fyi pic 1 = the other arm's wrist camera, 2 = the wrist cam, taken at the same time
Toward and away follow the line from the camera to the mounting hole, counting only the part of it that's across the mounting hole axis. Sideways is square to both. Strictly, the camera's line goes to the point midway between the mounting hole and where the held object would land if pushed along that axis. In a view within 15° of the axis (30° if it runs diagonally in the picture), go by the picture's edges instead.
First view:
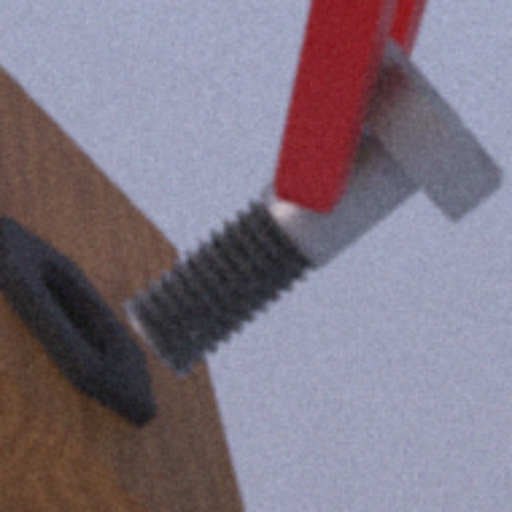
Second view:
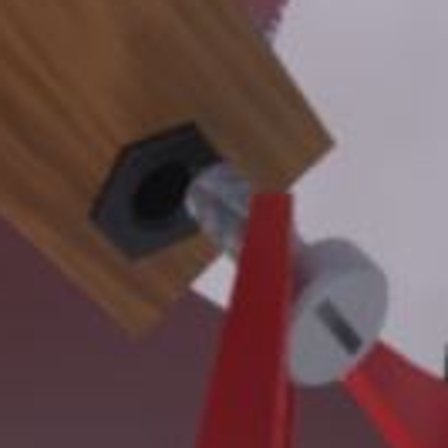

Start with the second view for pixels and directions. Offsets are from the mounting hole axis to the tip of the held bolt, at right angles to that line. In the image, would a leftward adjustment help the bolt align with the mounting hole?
Yes
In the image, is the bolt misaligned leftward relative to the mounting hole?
No
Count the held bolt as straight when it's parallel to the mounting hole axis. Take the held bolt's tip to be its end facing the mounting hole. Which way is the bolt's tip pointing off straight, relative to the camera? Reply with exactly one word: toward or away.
away
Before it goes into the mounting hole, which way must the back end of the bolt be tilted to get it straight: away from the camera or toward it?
The back end must be tilted 3° away from the camera.
